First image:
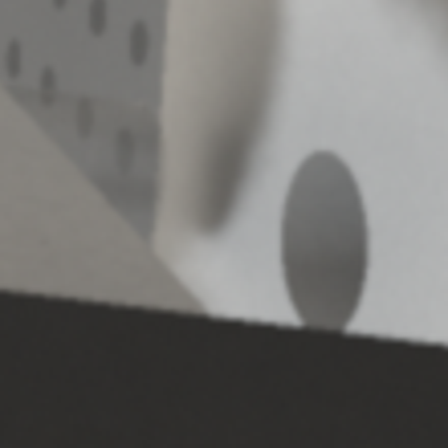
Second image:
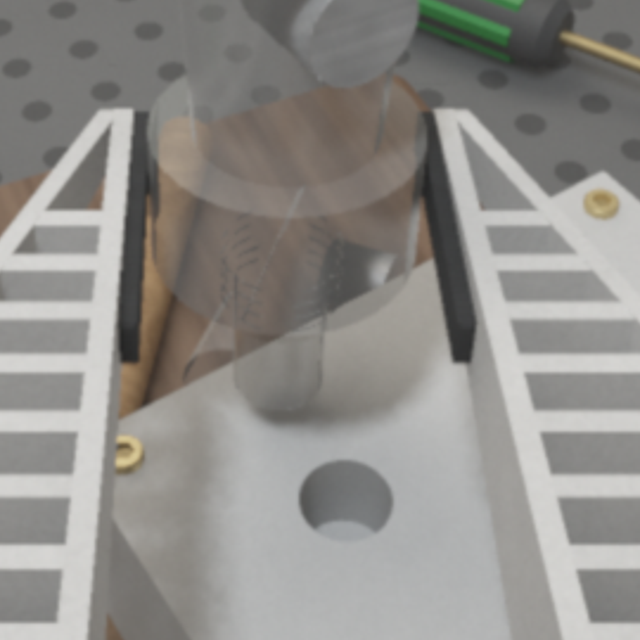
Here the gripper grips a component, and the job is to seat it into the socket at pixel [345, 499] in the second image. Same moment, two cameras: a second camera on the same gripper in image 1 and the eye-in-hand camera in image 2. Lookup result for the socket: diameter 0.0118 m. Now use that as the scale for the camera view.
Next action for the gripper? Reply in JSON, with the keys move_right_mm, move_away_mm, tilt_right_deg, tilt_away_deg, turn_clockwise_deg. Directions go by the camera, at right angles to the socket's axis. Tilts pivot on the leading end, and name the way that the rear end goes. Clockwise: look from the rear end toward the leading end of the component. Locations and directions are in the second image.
{"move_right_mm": 8.7, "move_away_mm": -14.4, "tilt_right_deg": -2, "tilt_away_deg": -6, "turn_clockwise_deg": 0}
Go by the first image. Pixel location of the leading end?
(136, 185)
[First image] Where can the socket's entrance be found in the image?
(323, 243)
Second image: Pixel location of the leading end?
(277, 378)
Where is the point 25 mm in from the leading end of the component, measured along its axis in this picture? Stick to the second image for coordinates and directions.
(282, 232)
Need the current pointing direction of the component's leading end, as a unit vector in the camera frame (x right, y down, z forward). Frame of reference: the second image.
[0.00, 0.81, 0.58]
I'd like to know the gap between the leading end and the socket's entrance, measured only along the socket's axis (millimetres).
5.5
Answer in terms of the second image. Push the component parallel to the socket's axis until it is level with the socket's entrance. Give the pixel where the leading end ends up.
(278, 404)
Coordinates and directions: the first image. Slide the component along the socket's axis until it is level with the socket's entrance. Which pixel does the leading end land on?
(211, 187)
